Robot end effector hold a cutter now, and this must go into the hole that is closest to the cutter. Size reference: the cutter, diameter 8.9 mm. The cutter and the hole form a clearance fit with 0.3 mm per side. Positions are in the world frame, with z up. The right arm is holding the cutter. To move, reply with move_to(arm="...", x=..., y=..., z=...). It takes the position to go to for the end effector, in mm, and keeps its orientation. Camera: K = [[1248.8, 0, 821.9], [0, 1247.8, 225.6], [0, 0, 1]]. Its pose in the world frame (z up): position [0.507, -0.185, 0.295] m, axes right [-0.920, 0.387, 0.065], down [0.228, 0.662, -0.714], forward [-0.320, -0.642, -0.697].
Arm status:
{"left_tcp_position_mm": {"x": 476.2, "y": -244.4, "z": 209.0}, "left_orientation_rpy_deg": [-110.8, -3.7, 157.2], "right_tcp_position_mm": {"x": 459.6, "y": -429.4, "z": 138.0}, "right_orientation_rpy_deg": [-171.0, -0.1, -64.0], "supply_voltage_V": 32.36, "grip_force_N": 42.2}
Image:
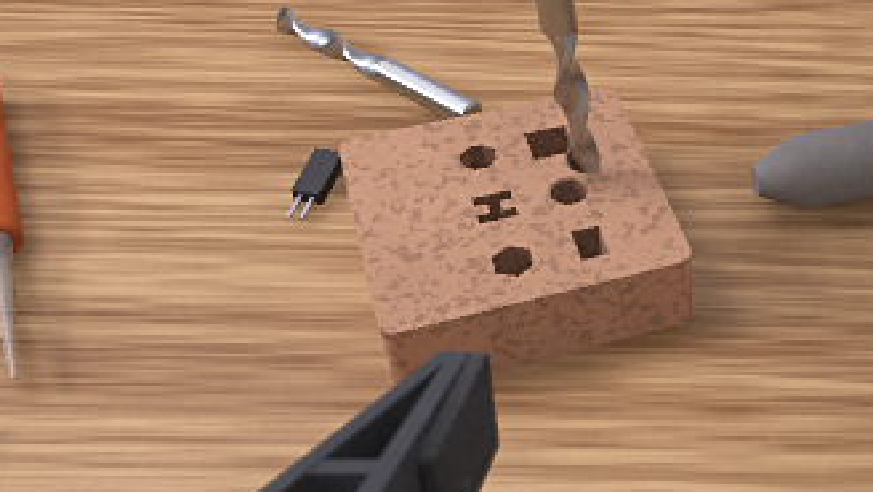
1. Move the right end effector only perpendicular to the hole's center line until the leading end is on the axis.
move_to(arm="right", x=464.8, y=-426.1, z=138.0)
